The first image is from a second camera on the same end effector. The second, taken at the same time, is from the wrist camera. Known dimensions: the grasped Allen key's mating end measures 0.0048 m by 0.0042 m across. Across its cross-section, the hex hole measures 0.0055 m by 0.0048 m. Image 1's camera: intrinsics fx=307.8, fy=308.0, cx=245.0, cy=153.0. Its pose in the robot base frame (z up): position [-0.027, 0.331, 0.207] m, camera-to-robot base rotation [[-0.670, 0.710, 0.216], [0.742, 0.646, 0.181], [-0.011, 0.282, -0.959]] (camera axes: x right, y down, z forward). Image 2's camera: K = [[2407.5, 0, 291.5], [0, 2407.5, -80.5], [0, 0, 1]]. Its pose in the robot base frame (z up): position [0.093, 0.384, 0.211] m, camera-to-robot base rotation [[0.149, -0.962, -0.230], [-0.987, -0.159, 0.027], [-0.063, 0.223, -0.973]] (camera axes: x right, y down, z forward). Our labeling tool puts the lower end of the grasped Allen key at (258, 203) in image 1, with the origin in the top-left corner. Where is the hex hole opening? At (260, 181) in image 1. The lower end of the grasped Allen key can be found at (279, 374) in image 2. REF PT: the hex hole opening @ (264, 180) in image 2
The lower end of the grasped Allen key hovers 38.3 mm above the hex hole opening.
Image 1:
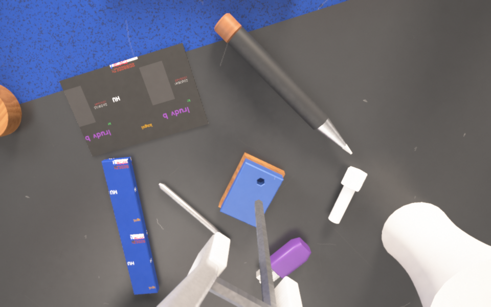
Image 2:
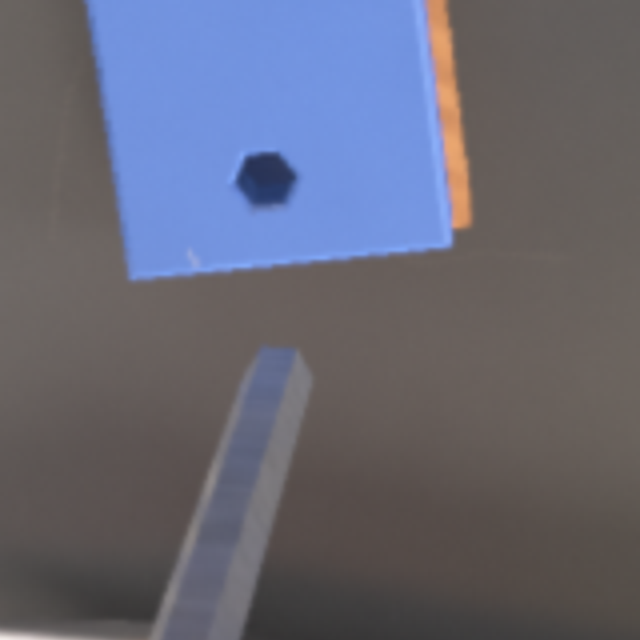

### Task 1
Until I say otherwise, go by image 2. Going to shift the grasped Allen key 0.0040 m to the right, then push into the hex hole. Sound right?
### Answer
No. That move goes the wrong way. Tilt the grasped Allen key's rear end 3 degrees to the right, pivoting on its tip. Turn it 9 degrees anticlockwise, as seen from its rear end. Shift the grasped Allen key 0.0040 m to the left. Then push it straight in.
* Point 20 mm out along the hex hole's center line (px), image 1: (261, 194)
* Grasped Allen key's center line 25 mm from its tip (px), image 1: (261, 229)
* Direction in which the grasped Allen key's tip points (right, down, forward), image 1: [-0.01, -0.34, 0.94]
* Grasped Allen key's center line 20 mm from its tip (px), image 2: (240, 495)
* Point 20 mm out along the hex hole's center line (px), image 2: (245, 265)
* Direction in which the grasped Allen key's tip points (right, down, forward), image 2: [0.11, -0.19, 0.98]
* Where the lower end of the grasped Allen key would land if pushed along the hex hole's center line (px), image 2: (310, 192)
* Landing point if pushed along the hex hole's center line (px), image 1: (256, 177)
